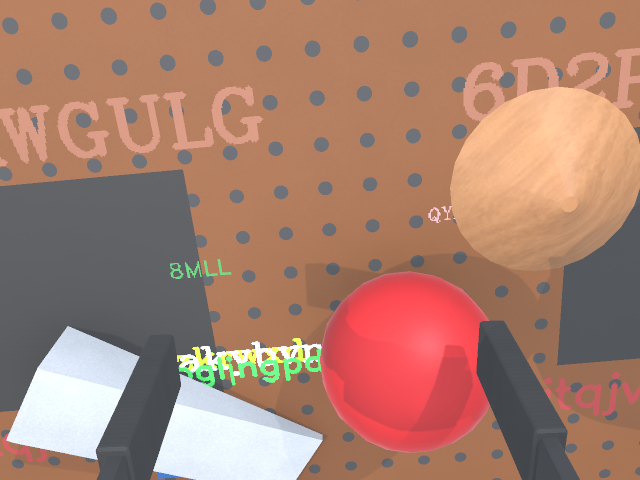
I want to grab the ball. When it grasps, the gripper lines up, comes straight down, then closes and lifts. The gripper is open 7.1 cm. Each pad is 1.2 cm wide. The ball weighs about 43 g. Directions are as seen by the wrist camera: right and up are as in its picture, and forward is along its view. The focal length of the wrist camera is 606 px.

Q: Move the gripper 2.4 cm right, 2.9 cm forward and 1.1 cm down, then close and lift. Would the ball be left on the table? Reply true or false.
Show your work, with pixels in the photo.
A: Open fingertips: (286, 376) and (534, 366)
Their height above the table: 3.1 cm
Way in: clear.
The fingers overlap it by 2.0 cm from their tips.
Width at the pads: 4.9 cm
Once gripped, the pads press on it about 10° from head-on.
Weight: about 43 g
Center of mass: (408, 359), 0.0 cm horizontally from the middle of where it's gripped
The pads can hold that.
Answer: false
